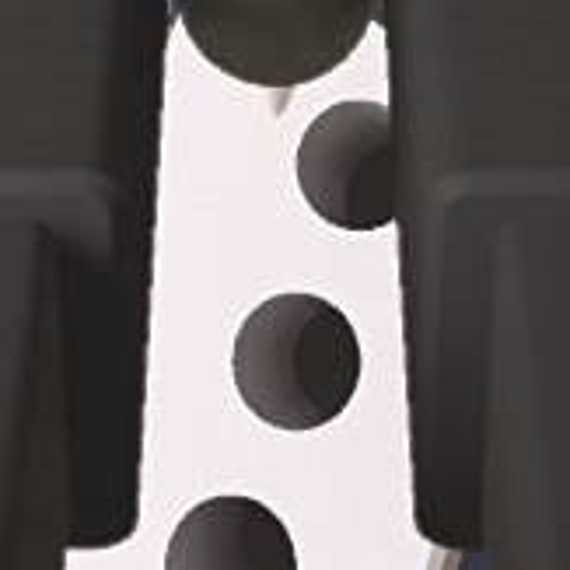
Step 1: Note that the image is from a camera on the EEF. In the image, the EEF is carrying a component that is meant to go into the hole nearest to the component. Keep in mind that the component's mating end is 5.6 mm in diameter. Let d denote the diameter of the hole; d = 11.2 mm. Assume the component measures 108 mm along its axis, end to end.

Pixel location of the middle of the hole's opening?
(359, 164)
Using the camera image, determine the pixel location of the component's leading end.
(276, 108)
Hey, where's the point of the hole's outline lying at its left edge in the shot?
(295, 165)
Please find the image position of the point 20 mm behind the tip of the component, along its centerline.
(276, 66)
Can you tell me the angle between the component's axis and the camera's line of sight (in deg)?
7
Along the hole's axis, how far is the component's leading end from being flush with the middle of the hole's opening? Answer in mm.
Can't tell exactly when looking along the axis: roughly 40 to 63 mm. A look from the side would settle it.
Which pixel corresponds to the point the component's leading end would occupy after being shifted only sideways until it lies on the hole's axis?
(275, 94)
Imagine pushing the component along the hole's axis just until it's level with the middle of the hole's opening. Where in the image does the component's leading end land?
(359, 175)
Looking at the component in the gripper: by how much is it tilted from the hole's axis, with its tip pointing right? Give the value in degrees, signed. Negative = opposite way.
-7
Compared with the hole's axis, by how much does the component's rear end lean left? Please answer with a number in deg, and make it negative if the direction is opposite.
-7
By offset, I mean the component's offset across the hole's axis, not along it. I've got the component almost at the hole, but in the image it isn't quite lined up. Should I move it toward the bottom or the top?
top
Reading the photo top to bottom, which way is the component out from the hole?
Toward the bottom
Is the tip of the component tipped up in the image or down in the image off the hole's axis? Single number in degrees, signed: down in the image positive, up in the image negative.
1
